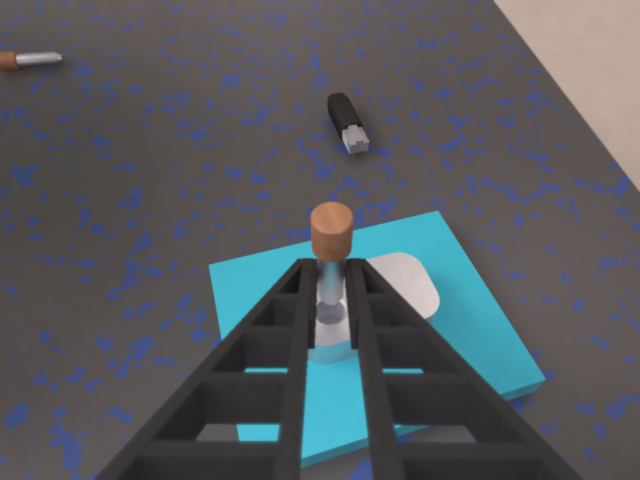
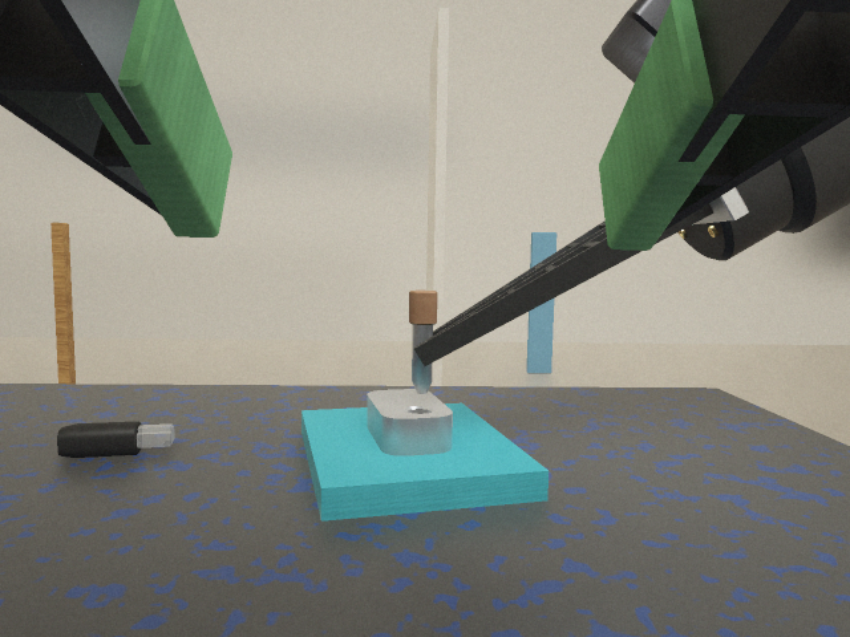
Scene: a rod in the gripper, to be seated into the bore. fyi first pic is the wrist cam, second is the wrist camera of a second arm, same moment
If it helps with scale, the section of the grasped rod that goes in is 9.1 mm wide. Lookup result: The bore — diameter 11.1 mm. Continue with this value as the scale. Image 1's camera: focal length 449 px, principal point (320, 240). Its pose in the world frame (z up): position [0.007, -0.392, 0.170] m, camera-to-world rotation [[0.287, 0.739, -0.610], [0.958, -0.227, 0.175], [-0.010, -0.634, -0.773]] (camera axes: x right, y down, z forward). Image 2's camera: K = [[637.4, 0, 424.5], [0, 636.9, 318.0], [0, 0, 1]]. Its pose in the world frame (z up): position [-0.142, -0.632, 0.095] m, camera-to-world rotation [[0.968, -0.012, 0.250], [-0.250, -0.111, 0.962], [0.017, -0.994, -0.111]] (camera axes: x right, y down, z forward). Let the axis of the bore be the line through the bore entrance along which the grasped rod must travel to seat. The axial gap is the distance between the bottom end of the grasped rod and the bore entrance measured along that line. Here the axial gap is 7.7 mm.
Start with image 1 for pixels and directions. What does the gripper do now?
Shift the rod 1 mm away from the camera. Then slide it straight in.
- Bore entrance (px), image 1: (330, 309)
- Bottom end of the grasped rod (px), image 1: (330, 300)
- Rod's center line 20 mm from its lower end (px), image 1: (331, 268)
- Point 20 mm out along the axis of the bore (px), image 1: (330, 279)
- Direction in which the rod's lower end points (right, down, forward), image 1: [0.01, 0.64, 0.77]
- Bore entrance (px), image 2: (419, 409)
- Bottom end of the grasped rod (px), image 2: (421, 392)
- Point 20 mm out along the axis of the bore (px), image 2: (420, 365)
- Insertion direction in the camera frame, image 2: [-0.02, 0.99, 0.11]
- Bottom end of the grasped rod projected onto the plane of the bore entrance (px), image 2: (421, 409)
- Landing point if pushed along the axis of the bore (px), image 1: (330, 311)
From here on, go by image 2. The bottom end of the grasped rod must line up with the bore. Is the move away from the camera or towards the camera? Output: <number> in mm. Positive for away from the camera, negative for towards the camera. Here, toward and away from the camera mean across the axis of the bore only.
0
